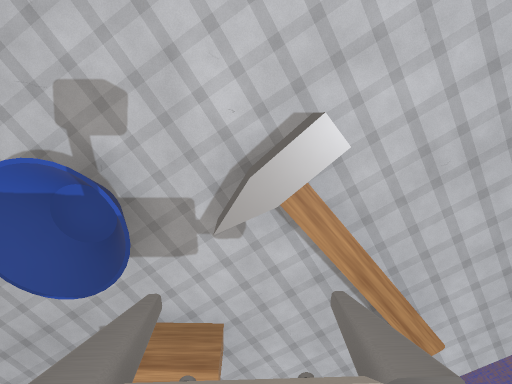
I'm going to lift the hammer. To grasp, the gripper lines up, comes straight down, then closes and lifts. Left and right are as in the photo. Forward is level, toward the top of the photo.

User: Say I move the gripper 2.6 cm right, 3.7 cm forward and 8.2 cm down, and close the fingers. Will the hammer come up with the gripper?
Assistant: No.

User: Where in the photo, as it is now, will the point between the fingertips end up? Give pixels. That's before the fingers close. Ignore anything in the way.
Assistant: (278, 187)

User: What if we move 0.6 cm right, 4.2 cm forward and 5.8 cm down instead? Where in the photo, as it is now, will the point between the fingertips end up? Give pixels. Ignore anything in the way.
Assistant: (255, 190)

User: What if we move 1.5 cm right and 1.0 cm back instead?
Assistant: (275, 313)

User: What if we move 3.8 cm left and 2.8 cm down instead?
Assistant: (188, 268)

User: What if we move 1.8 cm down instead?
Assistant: (246, 276)

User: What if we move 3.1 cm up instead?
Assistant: (247, 357)

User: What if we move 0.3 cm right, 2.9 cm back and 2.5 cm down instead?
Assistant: (253, 305)

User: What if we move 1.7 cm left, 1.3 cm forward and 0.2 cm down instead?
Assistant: (214, 277)
